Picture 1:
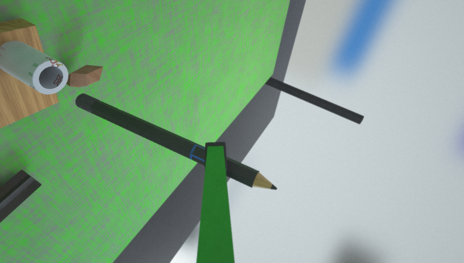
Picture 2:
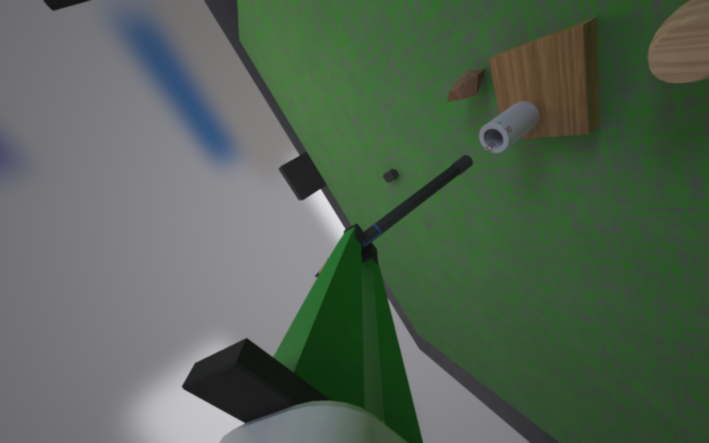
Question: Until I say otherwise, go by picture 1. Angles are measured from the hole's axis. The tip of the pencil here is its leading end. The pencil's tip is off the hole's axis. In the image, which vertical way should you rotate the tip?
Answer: Up
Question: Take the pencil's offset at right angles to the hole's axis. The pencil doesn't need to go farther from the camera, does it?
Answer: Yes, it does.
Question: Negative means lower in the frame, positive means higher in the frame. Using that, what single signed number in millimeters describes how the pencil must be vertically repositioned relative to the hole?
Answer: +3.1 mm
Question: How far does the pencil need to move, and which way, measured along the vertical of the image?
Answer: 3.1 mm toward the top
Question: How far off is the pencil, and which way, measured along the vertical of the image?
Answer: 3.1 mm toward the bottom
